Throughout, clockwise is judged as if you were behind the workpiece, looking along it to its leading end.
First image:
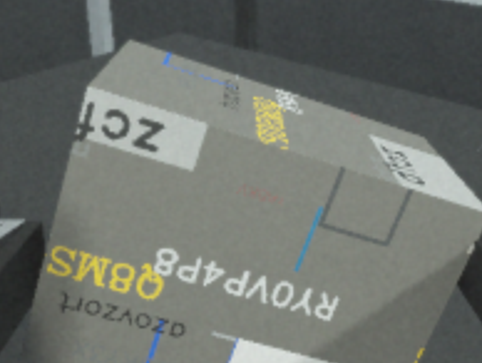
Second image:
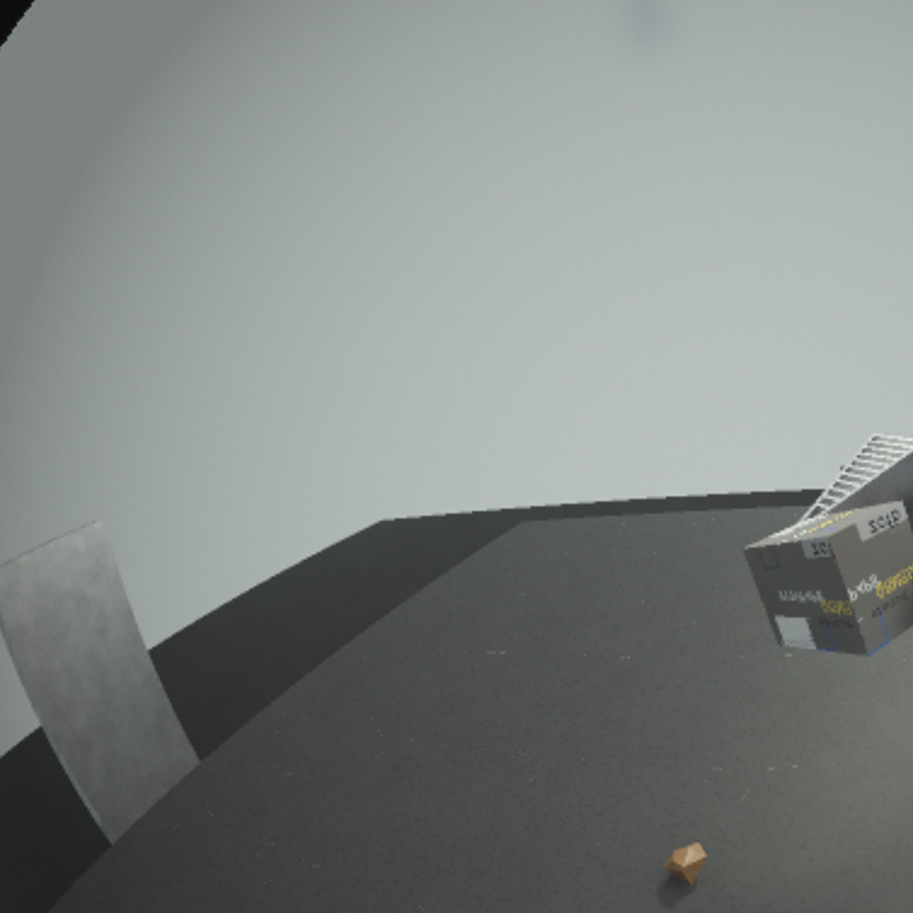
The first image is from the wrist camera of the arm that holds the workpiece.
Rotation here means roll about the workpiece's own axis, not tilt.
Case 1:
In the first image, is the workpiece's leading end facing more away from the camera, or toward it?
away
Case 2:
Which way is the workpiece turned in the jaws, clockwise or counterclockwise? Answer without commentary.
clockwise
